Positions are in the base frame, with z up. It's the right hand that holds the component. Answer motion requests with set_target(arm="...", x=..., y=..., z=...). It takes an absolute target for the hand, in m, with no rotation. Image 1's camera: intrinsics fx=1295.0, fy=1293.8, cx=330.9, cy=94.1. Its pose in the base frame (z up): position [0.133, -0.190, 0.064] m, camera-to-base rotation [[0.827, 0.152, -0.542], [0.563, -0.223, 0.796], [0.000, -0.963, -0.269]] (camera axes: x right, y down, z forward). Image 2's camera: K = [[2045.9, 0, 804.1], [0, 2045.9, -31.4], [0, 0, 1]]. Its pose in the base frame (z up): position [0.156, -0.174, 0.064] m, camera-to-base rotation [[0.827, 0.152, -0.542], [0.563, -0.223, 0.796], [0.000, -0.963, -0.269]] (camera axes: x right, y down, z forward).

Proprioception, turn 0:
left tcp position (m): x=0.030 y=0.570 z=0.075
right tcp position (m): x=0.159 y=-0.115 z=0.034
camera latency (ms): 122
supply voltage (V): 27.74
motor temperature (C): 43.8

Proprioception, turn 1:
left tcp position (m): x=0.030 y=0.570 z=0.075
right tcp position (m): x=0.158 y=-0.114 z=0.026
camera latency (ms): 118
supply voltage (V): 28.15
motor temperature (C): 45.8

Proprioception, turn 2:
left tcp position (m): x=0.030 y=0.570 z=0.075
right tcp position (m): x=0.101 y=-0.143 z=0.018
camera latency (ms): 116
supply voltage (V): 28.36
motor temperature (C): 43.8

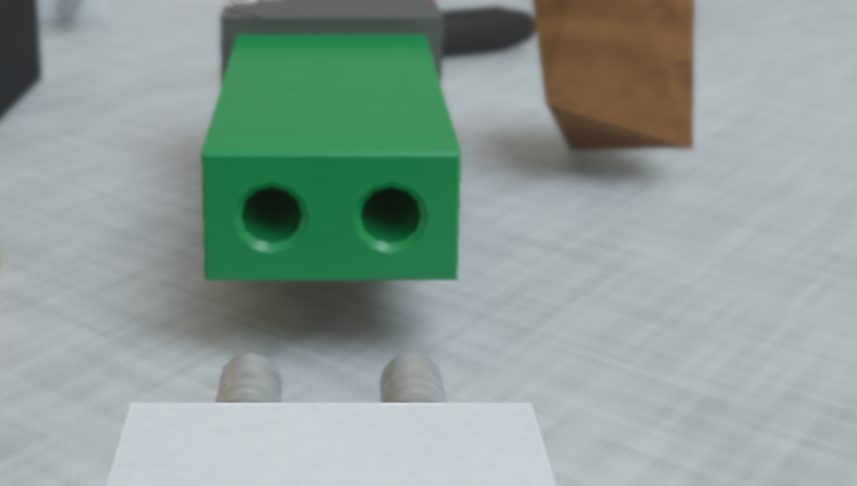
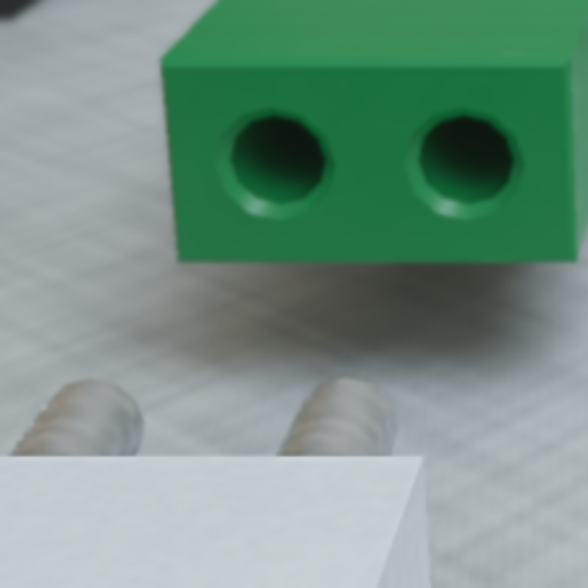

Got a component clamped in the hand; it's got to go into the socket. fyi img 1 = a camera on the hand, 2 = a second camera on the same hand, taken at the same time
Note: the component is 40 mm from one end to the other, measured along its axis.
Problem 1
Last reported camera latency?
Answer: 116 ms
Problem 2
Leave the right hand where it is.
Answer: set_target(arm="right", x=0.101, y=-0.143, z=0.018)
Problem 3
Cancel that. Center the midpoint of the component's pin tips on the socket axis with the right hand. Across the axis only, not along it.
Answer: set_target(arm="right", x=0.101, y=-0.143, z=0.018)
